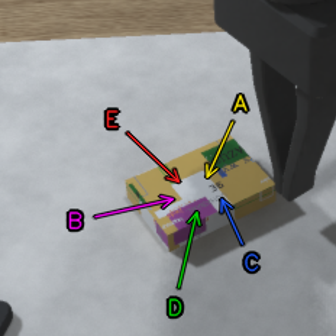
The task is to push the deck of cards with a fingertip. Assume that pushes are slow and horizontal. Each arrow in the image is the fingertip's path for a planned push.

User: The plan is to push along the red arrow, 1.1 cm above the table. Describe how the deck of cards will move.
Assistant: It slides, and turns counterclockwise by about 10° (seen from above).
